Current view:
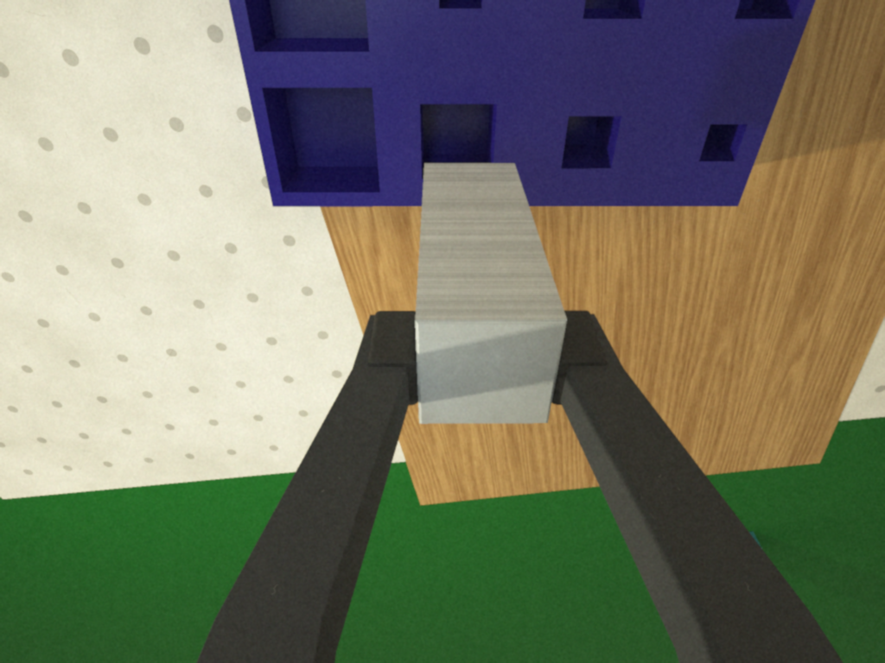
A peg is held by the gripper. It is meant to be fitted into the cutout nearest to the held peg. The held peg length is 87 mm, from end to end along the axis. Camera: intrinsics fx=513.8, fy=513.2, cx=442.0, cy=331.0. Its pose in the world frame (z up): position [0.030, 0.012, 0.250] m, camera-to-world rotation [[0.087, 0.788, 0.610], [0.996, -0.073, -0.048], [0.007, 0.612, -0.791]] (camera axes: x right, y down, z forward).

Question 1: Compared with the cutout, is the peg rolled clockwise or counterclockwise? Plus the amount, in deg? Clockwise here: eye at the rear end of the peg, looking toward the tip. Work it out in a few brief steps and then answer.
Across its tip, its midline runs from [427, 205] to [508, 204]
Matched to the cutout, that would run from [427, 205] to [508, 204]
So it's rolled about 0°
=> 0°

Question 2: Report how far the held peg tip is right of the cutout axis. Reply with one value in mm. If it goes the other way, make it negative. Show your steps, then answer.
Tip at [468, 204], cutout at [457, 143]
Gap along the axis ≈ 47.2 mm
Pushed straight in, it lands at [462, 157]
Its miss has a component of 3.5 px right
Scale that way ≈ 2.43 px/mm
Offset = 3.5 / 2.43 = 1.4 mm
=> 1.4

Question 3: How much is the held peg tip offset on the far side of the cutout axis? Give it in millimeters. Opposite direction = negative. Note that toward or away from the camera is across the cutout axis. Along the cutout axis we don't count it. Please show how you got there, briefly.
Tip at [468, 204], cutout at [457, 143]
Gap along the axis ≈ 47.2 mm
Pushed straight in, it lands at [462, 157]
Its miss has a component of 15.0 px away from the camera
Scale that way ≈ 2.43 px/mm
Offset = 15.0 / 2.43 = 6.2 mm
=> 6.2

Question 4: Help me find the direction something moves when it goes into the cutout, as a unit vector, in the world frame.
[0.00, 0.00, -1.00]

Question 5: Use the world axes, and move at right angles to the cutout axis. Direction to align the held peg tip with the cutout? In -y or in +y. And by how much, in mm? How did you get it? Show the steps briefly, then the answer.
Move right ≈ -1.4 mm, along [-0.04, 1.00, 0.00]
Move away from the camera ≈ -6.2 mm, along [1.00, 0.04, 0.00]
y: -1.4 × 1.0 + -6.2 × 0.04 = -1.6 mm
=> -y, 1.6 mm

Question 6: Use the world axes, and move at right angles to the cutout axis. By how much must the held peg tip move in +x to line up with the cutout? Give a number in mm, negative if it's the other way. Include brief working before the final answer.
Move right ≈ -1.4 mm, along [-0.04, 1.00, 0.00]
Move away from the camera ≈ -6.2 mm, along [1.00, 0.04, 0.00]
x: -1.4 × -0.04 + -6.2 × 1.0 = -6.1 mm
=> -6.1

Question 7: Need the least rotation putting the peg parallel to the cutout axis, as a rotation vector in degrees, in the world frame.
[0, 0, 0]

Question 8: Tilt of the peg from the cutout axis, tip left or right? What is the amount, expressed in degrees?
0°

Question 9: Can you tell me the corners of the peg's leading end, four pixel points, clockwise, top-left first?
[426, 164], [512, 164], [505, 241], [427, 241]

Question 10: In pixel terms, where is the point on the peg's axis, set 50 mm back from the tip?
[476, 283]

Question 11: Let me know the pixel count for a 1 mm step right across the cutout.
2.5

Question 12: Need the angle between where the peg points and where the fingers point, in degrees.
4°

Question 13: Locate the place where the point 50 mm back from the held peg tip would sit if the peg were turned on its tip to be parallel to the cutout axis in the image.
[476, 283]
